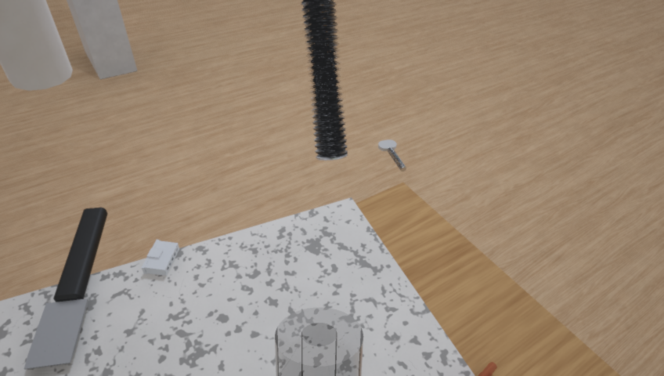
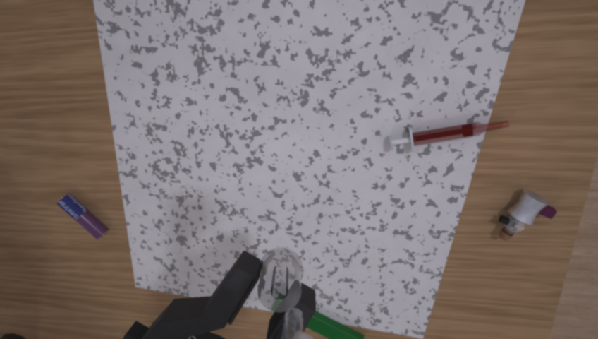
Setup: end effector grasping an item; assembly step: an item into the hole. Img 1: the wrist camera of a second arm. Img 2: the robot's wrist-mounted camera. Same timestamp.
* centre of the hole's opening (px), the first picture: (319, 334)
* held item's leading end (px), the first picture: (331, 157)
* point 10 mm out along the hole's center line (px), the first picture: (319, 288)
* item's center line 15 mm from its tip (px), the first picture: (324, 70)
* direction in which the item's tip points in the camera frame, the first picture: [0.08, 0.96, 0.25]
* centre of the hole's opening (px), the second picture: (279, 291)
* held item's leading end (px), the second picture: (294, 317)
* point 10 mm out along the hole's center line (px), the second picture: (278, 302)
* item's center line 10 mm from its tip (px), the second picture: (292, 330)
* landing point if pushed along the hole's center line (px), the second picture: (293, 277)
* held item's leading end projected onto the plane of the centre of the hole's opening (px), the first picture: (328, 310)
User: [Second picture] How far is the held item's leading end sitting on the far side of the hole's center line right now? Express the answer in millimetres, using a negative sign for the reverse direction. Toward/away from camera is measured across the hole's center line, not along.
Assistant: -6
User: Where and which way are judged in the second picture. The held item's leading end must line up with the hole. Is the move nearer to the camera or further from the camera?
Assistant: further
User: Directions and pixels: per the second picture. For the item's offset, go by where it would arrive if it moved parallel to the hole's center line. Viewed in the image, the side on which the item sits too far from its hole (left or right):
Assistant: Right
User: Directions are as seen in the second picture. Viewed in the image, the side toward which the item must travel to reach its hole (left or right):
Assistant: Left
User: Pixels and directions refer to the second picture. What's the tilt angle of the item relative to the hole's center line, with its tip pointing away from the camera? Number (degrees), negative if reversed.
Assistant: +8
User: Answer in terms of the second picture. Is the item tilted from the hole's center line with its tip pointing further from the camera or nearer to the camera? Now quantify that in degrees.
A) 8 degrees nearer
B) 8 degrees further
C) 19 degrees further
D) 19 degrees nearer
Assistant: B
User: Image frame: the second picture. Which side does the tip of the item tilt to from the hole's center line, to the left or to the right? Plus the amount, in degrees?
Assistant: 2 degrees right
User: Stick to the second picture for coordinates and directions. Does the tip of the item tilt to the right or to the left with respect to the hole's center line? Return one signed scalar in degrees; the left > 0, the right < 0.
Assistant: -2
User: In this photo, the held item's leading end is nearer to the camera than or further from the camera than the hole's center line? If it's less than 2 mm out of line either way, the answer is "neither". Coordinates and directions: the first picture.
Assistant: further
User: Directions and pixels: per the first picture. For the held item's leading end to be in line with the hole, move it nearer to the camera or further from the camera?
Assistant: nearer
